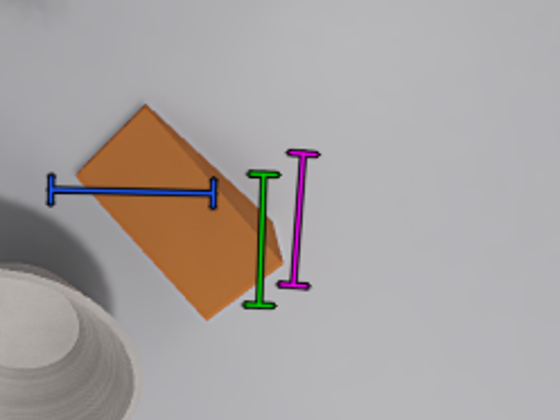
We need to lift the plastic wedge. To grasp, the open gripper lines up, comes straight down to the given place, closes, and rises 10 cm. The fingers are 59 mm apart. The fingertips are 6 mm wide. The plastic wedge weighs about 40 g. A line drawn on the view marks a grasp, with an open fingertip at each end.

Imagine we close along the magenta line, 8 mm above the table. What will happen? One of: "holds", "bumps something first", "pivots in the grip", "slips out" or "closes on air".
closes on air
